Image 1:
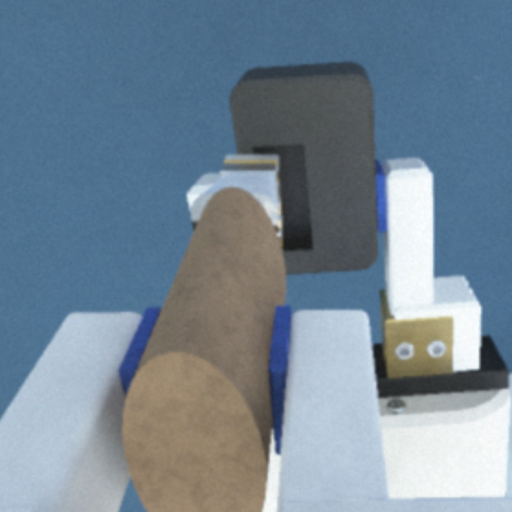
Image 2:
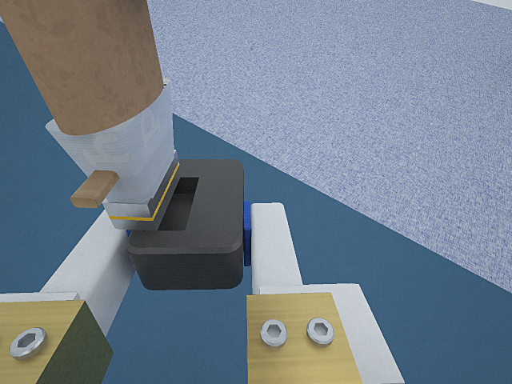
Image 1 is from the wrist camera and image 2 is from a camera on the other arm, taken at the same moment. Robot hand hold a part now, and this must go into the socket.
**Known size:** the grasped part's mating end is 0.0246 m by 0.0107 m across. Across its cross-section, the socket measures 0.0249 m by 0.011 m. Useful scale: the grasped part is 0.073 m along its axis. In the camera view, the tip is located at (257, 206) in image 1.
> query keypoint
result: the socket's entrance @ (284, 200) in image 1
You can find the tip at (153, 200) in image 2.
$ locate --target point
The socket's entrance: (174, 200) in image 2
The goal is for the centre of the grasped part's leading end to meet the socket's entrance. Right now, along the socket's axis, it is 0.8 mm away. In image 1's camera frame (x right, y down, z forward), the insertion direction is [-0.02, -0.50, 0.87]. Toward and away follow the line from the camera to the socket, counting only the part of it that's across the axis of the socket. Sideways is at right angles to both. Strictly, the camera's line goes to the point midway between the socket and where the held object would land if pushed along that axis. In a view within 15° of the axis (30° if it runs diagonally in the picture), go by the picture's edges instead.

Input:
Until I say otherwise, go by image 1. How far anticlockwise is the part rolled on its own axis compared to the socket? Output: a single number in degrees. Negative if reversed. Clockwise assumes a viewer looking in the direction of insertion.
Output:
-4
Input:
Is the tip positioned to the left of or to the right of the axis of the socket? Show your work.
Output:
Tip at (257, 206), socket at (284, 200)
Gap along the axis ≈ 0.8 mm
Pushed straight in, it lands at (257, 205)
Its miss has a component of 25.1 px to the left
Scale that way ≈ 4.54 px/mm
Offset = 25.1 / 4.54 = 5.5 mm
Answer: left
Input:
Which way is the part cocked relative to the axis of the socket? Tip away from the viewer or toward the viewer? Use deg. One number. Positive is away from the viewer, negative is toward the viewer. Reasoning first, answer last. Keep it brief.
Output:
If it were straight, the part would be seen about 23° from end-on
It's seen about 25° from end-on
Its tail end leans 25 - 23 = 2° away from the viewer, so its tip points toward the viewer
Answer: -2
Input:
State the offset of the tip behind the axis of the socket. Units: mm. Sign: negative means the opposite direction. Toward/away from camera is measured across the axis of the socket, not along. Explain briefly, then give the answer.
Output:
Image 1: tip at (257, 206), socket at (284, 200)
Image 2: tip at (153, 200), socket at (174, 200)
Let g be the gap along the axis, d the offset away from image 1's camera, and s the offset to the right in image 1
s ≈ -5.5 mm
In image 1 it looks 2.5 mm out along the axis: 0.36 g + 0.93 d + 0.05 s = 2.5
In image 2 it looks 1.5 mm out along the axis: 0.79 g - 0.48 d - 0.39 s = 1.5
Solving: g = 0.8 mm, d = 2.7 mm
Answer: 2.7
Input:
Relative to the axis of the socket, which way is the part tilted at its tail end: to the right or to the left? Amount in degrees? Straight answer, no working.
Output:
right, 1 degree
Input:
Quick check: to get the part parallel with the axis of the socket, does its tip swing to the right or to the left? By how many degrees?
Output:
right, 1 degree
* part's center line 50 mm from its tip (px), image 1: (225, 345)
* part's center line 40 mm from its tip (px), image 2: (103, 47)
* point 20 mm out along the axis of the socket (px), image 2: (160, 139)
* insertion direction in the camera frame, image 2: [-0.02, 0.79, 0.61]
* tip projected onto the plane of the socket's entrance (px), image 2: (153, 202)
